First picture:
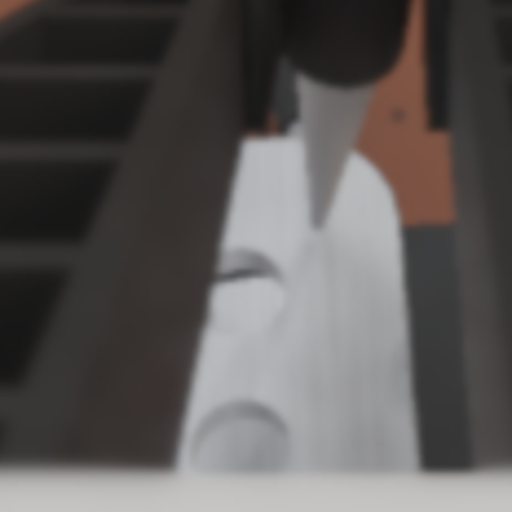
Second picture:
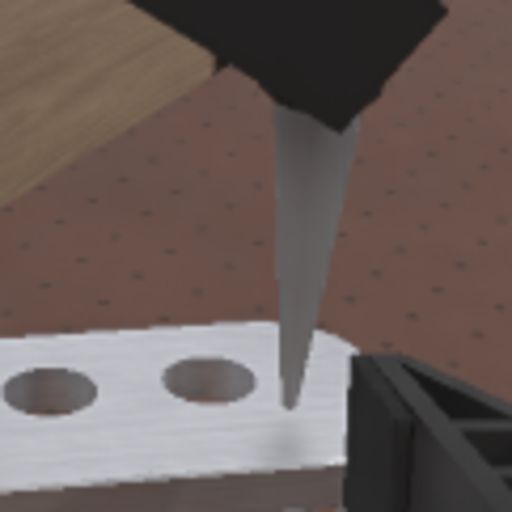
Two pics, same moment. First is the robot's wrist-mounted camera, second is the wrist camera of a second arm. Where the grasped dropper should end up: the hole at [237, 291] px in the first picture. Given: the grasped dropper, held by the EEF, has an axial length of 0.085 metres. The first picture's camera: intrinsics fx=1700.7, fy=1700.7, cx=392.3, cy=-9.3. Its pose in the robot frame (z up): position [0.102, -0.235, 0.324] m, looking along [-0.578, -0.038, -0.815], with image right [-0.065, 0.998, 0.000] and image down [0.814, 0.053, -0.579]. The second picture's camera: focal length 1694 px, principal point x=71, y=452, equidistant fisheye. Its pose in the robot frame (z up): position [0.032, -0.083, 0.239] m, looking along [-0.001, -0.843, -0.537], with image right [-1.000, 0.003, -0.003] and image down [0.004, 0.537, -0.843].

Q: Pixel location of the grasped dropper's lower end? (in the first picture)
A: x=317, y=224
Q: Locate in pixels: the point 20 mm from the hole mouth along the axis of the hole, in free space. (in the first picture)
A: x=224, y=212
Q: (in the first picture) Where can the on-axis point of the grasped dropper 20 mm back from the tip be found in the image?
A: x=328, y=140
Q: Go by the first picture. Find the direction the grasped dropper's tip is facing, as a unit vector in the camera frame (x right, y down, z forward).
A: [-0.10, 0.58, 0.81]
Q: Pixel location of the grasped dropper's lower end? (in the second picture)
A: x=289, y=404
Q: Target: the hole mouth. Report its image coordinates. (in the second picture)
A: x=209, y=379
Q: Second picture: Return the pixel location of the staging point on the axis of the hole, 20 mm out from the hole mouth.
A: x=215, y=229
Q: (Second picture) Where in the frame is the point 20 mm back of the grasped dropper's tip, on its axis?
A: x=303, y=257
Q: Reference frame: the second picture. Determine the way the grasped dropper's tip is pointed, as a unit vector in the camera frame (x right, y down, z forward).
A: [-0.01, 0.79, 0.62]
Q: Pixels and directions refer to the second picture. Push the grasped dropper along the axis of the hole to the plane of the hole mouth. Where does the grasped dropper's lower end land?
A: x=288, y=418
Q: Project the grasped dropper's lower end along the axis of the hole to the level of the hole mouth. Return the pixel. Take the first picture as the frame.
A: x=318, y=231
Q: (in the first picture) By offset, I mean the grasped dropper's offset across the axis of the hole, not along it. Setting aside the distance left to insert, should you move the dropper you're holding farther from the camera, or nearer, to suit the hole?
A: Nearer
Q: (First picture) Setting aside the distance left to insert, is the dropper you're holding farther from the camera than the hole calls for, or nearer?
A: Farther
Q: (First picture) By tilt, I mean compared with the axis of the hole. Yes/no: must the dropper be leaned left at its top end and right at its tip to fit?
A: yes
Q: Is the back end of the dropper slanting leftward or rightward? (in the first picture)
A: It slants rightward.
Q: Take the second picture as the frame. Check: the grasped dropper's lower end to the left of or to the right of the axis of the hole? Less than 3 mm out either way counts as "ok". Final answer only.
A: right
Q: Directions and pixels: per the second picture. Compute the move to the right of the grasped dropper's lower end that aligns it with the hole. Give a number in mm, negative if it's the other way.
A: -10
